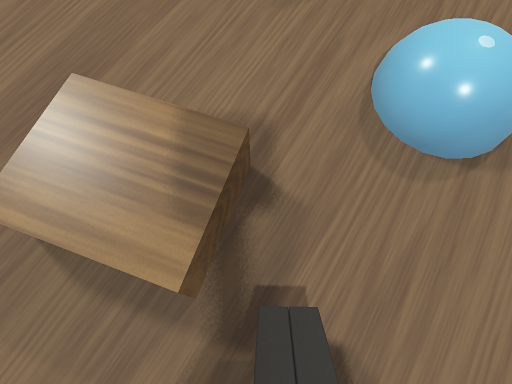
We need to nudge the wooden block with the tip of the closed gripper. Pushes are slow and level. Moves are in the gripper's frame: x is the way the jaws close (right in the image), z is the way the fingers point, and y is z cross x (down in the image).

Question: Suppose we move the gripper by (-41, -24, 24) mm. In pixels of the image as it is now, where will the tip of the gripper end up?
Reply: (174, 222)

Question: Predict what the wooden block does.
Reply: It slides along with almost no turn.
